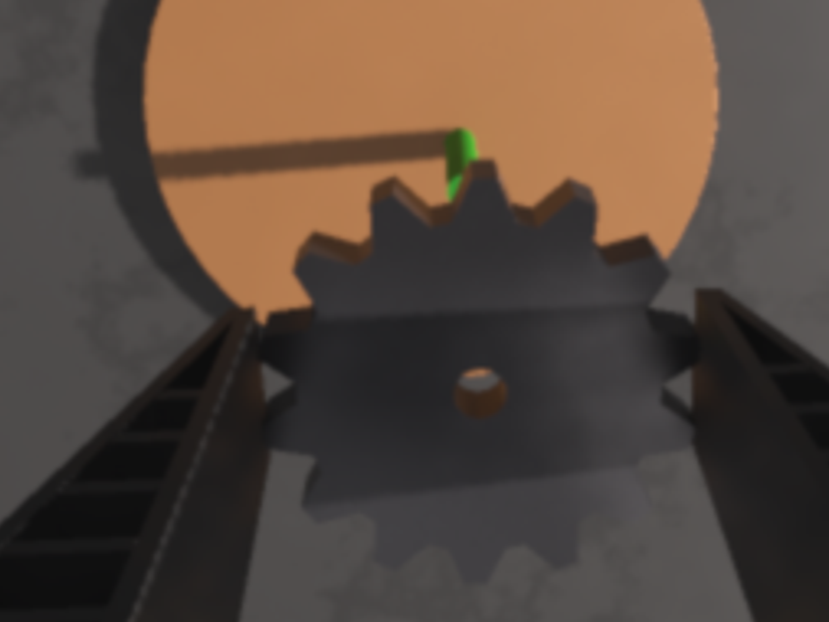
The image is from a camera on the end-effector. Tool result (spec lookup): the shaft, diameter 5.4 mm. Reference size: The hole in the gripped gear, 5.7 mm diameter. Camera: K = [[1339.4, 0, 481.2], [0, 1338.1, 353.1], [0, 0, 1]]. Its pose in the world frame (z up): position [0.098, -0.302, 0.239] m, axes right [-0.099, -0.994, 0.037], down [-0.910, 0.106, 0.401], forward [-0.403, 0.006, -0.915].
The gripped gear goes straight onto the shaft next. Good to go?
Yes. It's lined up and straight, so push it straight on.

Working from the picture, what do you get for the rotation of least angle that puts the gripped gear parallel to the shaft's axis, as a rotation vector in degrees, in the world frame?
[0, 0, 0]

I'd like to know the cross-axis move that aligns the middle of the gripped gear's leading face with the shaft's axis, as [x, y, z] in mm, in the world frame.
[0.0, -0.1, 0.0]

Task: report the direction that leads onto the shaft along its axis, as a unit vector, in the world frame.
[0.00, 0.00, -1.00]

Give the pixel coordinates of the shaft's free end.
(464, 191)

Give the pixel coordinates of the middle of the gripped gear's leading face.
(477, 367)

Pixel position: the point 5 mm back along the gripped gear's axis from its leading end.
(479, 386)

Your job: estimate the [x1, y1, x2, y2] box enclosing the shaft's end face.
[447, 175, 480, 208]

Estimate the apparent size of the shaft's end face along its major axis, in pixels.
34 px

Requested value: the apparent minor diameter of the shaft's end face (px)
33 px

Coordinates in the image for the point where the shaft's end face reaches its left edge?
(447, 193)

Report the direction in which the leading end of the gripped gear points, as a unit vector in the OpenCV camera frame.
[-0.04, -0.40, 0.92]

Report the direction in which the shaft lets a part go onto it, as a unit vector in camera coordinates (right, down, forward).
[-0.04, -0.40, 0.92]

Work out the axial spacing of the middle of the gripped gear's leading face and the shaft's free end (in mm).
67.3 mm

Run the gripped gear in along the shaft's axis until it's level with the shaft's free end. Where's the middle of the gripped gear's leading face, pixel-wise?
(463, 192)

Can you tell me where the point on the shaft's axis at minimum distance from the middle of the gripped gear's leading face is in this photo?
(479, 367)

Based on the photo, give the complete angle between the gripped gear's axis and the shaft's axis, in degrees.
0°
